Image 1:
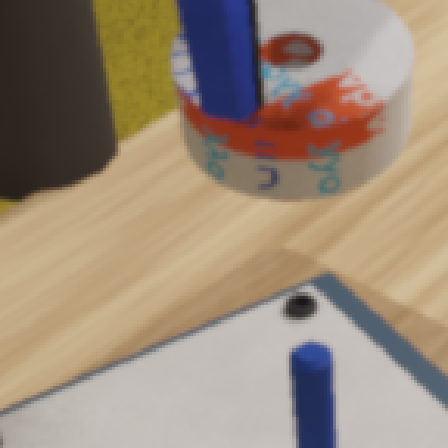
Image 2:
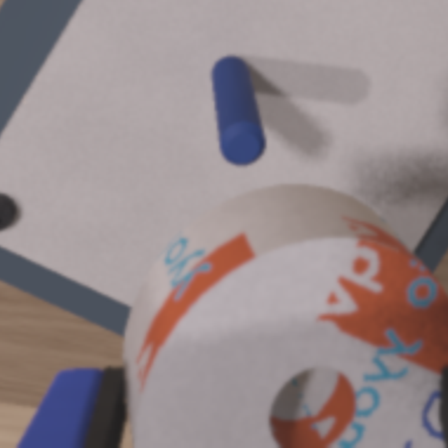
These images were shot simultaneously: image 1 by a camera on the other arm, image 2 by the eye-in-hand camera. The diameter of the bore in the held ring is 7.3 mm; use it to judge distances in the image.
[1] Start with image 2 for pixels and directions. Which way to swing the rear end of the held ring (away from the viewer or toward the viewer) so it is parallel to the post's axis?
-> Away
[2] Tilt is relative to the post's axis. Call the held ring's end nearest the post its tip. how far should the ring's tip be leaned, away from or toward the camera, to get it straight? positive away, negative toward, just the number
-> -4°
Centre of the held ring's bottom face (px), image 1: [296, 124]
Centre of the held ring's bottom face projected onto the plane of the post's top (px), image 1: [310, 350]
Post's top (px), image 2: [243, 147]
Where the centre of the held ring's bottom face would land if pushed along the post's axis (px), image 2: [243, 148]
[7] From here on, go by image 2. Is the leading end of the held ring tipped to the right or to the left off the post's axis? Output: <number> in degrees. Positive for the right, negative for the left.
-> -9
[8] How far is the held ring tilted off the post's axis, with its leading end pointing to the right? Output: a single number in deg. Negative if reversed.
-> -9
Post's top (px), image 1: [310, 350]
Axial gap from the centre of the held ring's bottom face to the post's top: 36 mm
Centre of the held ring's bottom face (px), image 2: [277, 332]
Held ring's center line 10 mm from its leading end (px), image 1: [292, 55]
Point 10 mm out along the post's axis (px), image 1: [307, 295]
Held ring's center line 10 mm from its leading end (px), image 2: [310, 405]
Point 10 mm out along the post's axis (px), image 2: [250, 185]
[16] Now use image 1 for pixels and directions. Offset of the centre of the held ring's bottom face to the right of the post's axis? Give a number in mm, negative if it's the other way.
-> 0
